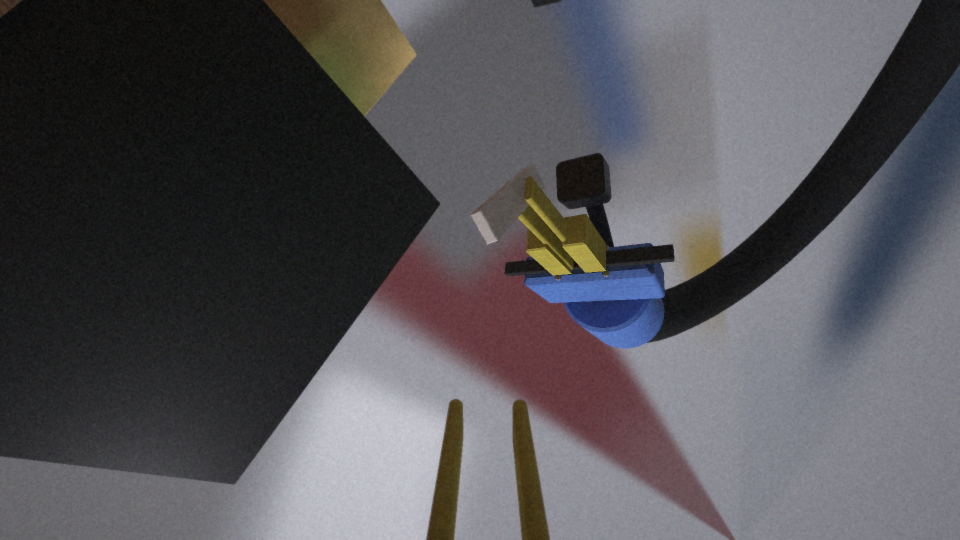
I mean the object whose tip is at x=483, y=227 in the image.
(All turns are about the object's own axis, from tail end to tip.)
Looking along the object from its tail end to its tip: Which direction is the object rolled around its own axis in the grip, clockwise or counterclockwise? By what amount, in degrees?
Clockwise, 12 deg
